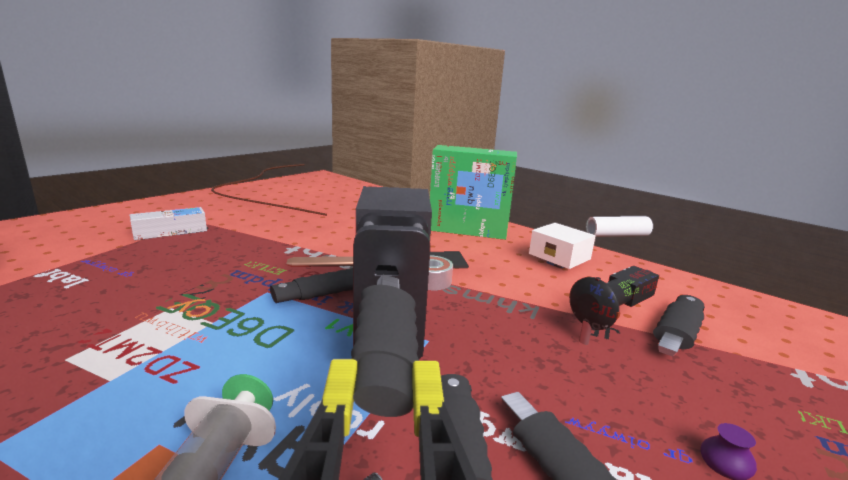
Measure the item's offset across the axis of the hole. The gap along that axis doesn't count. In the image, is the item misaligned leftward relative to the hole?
No

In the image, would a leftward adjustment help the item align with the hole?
Yes

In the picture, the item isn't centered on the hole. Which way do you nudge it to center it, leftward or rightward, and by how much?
Leftward, 1.6 mm

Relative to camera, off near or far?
Far

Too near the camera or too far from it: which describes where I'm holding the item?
Too far from it.

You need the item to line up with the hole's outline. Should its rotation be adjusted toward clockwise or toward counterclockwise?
It should be adjusted toward counterclockwise.

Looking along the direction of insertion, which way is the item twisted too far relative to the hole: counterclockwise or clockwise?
clockwise
